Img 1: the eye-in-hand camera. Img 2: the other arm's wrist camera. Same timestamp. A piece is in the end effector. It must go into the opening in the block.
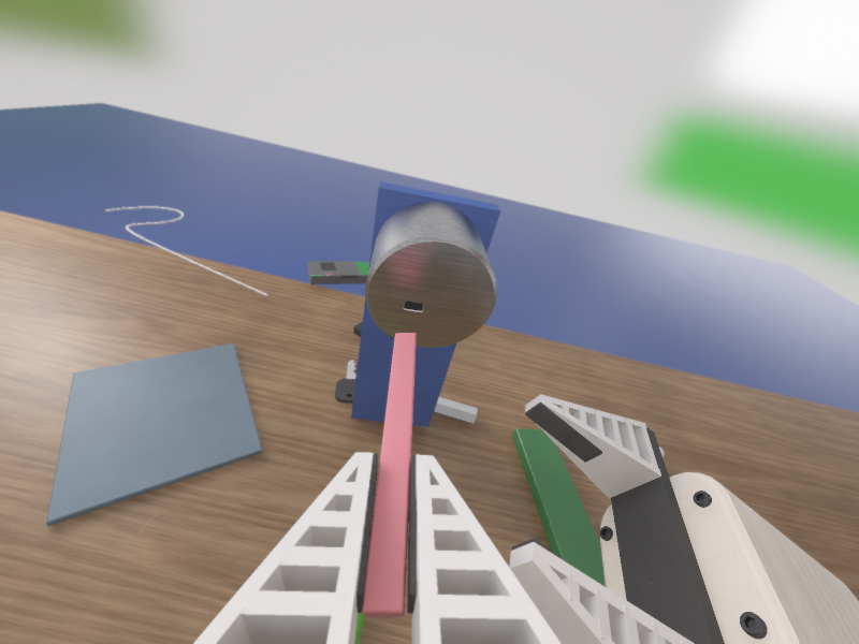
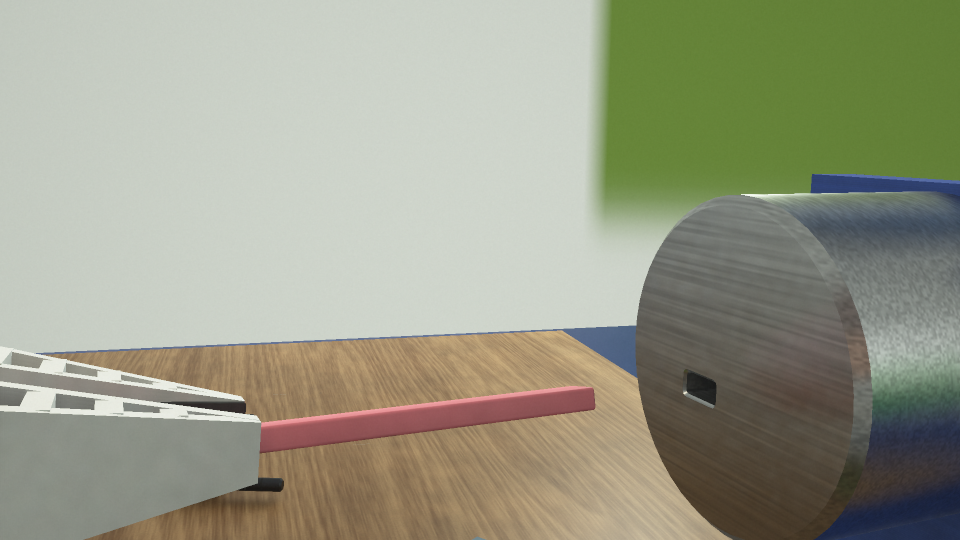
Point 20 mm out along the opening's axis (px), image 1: (413, 337)
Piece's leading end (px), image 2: (584, 397)
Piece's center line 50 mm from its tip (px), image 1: (395, 461)

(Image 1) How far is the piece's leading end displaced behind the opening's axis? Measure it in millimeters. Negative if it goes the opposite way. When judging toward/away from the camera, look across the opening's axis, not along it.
0

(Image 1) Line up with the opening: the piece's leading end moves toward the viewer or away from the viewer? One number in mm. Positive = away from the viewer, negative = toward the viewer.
0
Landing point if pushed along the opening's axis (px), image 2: (688, 385)

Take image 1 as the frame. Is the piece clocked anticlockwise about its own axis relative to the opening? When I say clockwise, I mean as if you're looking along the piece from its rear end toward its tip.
Yes

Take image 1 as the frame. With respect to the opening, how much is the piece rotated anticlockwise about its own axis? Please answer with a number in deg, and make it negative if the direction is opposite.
14

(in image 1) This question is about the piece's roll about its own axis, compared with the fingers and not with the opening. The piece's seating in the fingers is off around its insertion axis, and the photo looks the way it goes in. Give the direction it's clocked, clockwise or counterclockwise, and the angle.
counterclockwise, 8°

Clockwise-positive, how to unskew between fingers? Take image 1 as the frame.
+8°
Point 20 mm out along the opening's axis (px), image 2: (590, 401)
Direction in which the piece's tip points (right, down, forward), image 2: [0.93, -0.06, 0.36]

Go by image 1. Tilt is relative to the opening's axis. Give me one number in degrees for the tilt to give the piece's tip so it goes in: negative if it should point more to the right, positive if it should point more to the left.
+2°

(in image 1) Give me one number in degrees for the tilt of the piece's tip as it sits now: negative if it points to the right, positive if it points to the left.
-2°
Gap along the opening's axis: 20 mm
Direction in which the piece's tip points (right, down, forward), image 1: [0.02, -0.60, 0.80]

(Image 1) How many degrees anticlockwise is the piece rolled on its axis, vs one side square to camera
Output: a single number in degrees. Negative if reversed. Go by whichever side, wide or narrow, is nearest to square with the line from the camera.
8
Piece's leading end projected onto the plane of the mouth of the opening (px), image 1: (406, 306)

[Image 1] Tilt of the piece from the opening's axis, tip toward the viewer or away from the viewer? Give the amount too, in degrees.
Toward, 1 degree

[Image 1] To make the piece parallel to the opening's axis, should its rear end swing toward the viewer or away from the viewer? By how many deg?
Toward, 1 degree
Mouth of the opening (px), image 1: (413, 306)
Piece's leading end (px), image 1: (405, 335)
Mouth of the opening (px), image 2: (699, 388)
